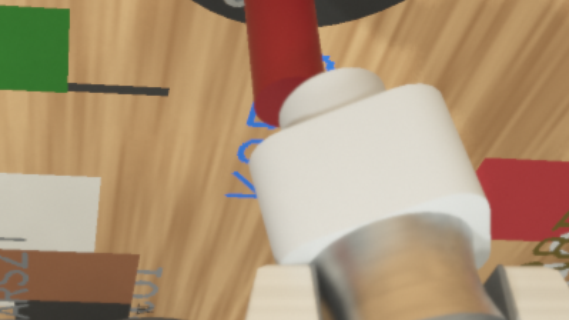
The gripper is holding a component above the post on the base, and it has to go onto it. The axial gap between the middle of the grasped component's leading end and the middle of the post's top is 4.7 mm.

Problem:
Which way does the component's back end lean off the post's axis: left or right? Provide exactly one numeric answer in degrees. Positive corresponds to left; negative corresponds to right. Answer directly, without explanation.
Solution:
-8.3
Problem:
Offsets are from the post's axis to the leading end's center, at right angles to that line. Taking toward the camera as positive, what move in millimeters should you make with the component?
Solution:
-3.2 mm
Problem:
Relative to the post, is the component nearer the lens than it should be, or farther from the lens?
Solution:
Nearer
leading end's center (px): (331, 106)
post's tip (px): (290, 103)
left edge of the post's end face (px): (254, 110)
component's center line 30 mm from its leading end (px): (395, 292)
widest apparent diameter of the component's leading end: 112 px
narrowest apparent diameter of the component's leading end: 67 px
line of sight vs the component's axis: 51.3 degrees
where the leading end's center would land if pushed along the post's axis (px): (327, 80)
